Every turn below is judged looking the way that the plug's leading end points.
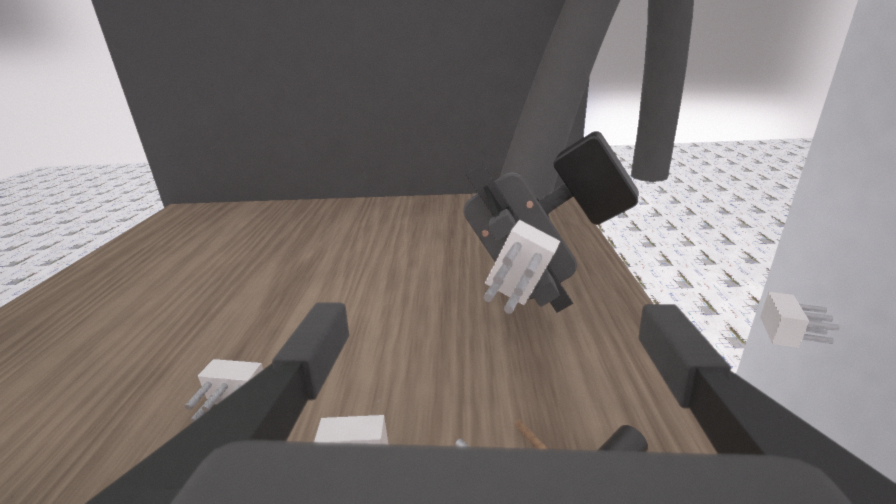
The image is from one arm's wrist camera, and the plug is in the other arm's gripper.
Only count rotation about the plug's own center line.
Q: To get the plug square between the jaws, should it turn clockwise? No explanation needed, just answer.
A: no
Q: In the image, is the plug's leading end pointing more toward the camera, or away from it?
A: toward
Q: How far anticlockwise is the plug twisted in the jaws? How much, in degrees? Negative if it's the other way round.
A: -31
